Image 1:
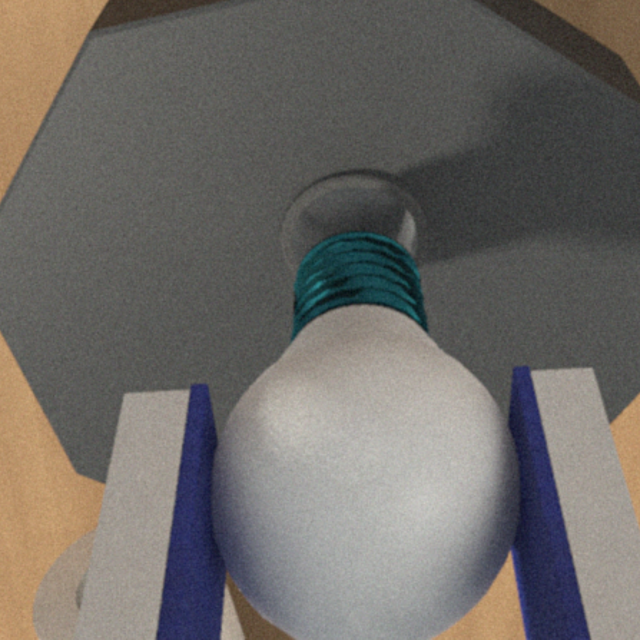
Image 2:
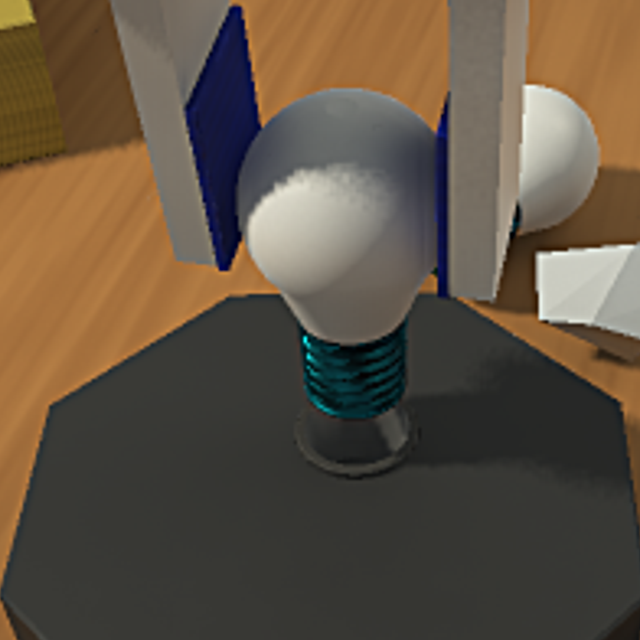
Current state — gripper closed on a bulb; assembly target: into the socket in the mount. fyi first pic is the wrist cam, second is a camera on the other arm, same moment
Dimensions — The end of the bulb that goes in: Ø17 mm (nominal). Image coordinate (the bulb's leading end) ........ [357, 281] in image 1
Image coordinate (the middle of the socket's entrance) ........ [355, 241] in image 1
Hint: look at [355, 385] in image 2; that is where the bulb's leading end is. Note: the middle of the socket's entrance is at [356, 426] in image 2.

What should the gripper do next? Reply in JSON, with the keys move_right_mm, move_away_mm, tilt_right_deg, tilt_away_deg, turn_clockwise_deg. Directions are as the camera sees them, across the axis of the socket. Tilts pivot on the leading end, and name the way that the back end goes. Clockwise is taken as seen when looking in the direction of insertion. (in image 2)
{"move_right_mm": -0.2, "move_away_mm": 0.1, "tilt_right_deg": 0, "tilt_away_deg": 0, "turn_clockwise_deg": 0}
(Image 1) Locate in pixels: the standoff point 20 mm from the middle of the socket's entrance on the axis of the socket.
[357, 327]
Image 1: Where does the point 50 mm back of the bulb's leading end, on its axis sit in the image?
[371, 602]
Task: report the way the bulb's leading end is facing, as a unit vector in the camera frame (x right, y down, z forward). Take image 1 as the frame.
[-0.08, -0.51, 0.86]
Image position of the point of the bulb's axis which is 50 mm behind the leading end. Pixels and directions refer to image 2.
[342, 117]
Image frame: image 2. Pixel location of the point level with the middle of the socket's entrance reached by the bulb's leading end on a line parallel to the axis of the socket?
[358, 427]
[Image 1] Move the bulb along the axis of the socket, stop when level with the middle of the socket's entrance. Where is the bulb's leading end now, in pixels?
[356, 241]
